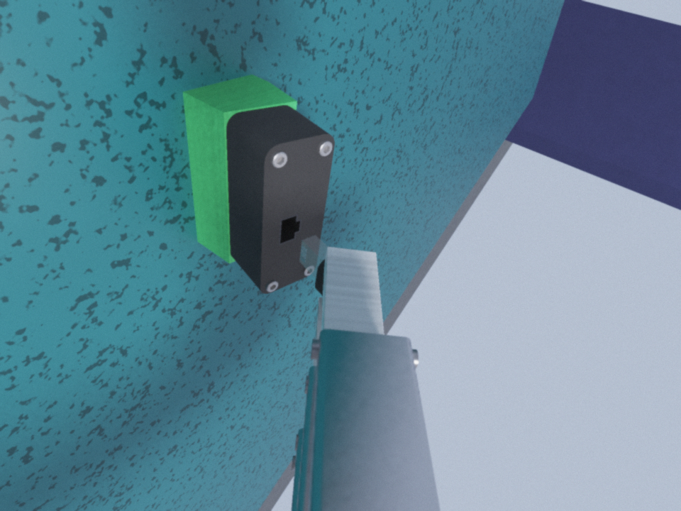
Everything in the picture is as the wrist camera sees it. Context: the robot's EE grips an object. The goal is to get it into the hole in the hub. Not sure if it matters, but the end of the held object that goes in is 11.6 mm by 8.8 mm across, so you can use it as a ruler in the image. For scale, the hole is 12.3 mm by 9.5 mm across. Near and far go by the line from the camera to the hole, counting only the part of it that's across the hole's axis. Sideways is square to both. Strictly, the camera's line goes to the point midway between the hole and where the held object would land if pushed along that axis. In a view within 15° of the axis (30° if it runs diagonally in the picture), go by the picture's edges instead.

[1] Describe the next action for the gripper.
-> It's lined up and straight, so guide it straight in.
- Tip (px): (307, 248)
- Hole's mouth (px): (288, 229)
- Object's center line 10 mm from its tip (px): (321, 262)
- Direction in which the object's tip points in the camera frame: [-0.63, -0.58, 0.52]
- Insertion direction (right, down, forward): [-0.63, -0.58, 0.52]
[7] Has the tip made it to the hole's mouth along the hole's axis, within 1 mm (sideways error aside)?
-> No
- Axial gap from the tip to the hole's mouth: 14 mm
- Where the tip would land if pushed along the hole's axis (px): (288, 229)
